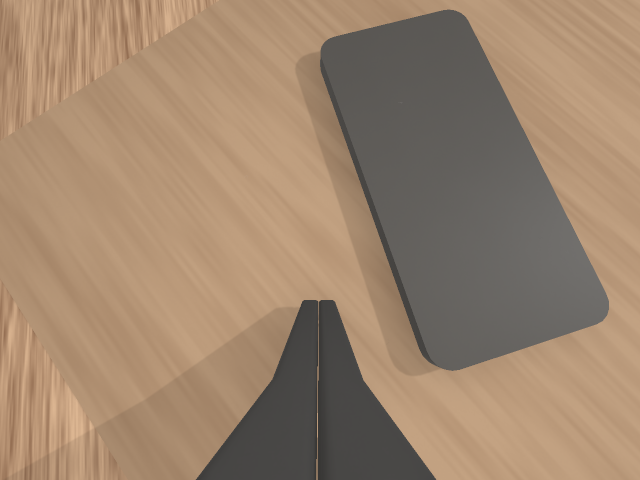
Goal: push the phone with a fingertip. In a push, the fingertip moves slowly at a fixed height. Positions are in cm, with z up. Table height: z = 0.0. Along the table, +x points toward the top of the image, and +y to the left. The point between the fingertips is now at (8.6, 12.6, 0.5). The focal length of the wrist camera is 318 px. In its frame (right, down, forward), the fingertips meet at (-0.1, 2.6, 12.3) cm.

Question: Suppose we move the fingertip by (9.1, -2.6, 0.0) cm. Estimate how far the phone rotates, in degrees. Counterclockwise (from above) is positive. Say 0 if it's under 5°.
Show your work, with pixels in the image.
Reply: The push goes from (318, 307) to (376, 104).
In the image, it goes mostly up.
The center of mass is at (446, 169).
The push's line passes left of the center of mass.
Pushing up, left of the center of mass, turns it clockwise.
Answer: -16

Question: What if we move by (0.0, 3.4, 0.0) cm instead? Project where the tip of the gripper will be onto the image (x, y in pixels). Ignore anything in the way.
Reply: (231, 307)

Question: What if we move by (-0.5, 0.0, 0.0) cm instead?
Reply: (319, 319)

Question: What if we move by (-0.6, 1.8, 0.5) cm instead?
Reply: (269, 322)
